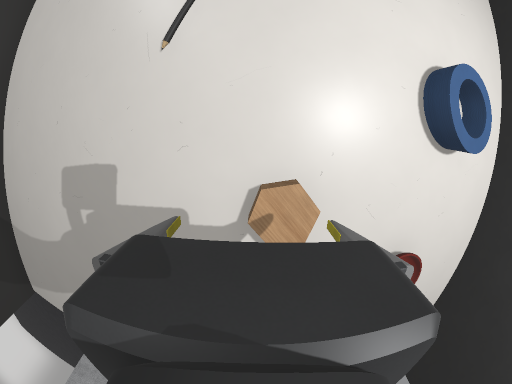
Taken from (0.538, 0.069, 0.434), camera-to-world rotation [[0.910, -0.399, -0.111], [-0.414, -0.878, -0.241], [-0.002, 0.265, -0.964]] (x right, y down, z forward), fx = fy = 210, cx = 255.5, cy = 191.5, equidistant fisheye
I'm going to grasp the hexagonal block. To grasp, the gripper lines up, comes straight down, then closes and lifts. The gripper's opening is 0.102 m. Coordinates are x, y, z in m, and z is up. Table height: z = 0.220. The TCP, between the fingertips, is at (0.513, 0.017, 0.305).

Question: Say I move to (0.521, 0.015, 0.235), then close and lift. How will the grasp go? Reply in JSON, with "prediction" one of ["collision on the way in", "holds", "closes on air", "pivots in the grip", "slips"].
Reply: {"prediction": "slips"}

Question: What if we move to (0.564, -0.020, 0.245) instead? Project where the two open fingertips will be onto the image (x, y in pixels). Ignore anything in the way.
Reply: (266, 208) and (362, 209)

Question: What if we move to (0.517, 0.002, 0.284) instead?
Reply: (203, 224) and (329, 226)
